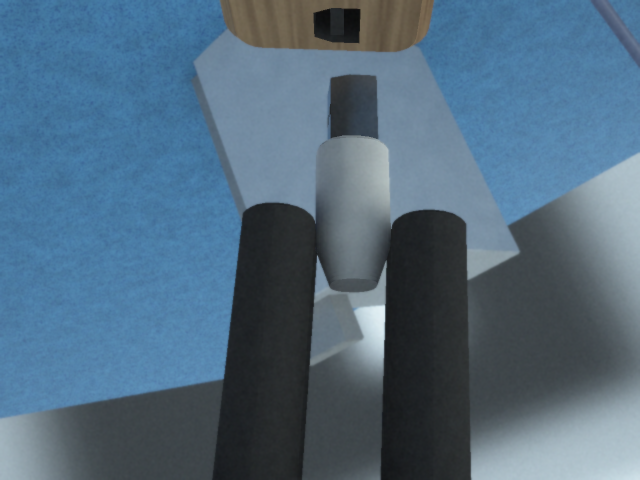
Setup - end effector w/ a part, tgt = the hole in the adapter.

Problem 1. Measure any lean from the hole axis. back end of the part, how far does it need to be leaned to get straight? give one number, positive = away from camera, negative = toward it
-3°
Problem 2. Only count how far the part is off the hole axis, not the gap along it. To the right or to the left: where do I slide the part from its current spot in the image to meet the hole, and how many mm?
To the left, 2.9 mm
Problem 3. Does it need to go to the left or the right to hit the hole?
left
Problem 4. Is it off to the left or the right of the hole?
right
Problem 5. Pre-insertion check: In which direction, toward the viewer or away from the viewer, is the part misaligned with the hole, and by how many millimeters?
Away from the viewer, 5.6 mm
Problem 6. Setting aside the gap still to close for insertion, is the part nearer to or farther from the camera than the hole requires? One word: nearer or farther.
farther
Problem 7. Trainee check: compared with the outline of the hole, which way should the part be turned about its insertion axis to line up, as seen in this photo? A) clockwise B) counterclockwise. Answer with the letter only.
B
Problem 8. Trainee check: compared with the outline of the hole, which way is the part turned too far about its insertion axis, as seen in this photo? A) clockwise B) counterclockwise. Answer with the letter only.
A
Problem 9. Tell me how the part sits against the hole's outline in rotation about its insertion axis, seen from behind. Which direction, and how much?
Clockwise, 6 degrees
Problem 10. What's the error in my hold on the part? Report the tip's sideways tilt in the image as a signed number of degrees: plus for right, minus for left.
-3°
